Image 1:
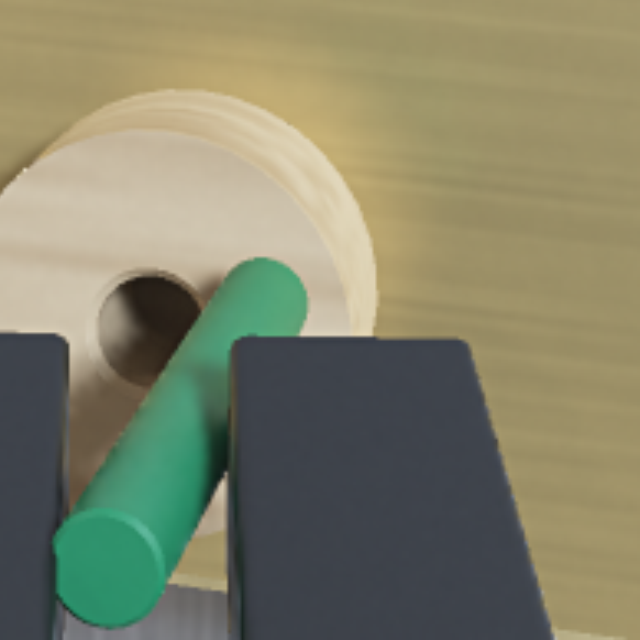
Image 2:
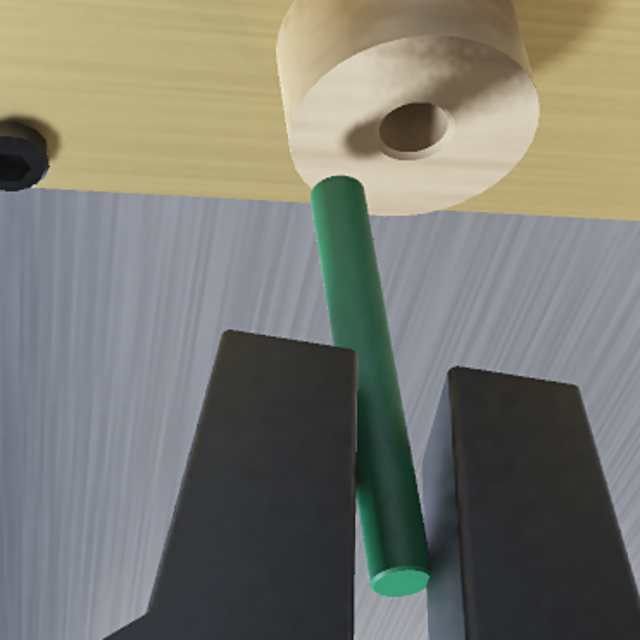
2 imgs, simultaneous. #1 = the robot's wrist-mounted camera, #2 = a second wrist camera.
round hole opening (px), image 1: (149, 334)
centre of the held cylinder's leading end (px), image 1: (264, 301)
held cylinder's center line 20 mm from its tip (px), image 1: (183, 438)
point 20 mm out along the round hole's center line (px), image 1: (53, 471)
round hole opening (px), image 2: (414, 132)
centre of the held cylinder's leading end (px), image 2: (337, 192)
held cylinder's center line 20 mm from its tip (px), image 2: (372, 403)
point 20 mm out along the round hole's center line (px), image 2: (457, 336)
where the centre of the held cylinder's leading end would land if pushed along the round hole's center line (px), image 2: (331, 157)
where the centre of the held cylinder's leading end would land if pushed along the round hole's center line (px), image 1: (276, 281)
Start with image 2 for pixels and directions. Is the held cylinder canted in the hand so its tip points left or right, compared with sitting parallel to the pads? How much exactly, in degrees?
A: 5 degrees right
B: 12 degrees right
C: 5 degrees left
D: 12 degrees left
D
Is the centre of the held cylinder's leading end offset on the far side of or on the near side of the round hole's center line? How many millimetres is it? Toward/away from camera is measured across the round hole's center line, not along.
1.0 mm to the far side
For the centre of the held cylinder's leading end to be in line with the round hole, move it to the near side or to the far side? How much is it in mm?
1.0 mm to the near side
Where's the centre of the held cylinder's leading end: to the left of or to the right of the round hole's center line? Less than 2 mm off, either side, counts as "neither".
left
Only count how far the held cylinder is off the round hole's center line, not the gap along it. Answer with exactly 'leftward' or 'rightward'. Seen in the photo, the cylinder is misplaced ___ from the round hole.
leftward
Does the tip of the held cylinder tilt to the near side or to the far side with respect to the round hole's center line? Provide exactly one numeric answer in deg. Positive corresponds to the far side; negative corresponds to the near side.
0
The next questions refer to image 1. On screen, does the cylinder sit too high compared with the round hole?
Yes
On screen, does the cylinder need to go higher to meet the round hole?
No
